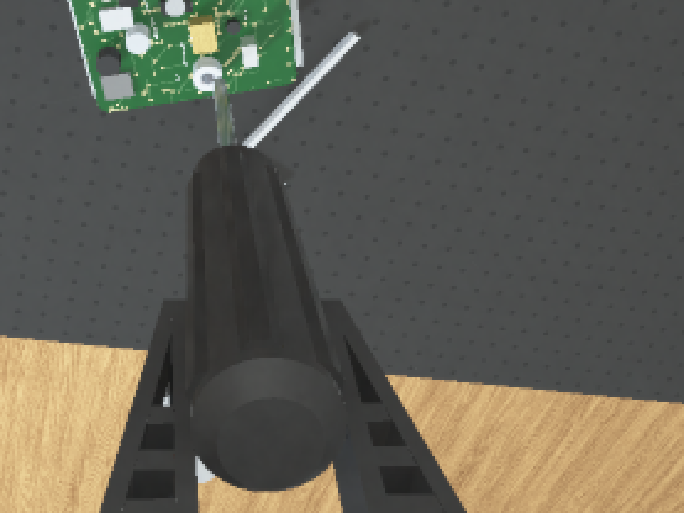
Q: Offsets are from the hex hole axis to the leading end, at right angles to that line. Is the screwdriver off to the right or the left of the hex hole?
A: It's off to the right.

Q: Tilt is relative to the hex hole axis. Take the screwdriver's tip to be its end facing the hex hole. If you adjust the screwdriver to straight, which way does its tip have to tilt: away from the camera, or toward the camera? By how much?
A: Toward the camera, 18 degrees

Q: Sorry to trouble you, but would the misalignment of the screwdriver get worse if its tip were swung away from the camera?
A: Yes

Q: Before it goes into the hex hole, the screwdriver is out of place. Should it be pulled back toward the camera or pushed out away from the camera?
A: Pushed out
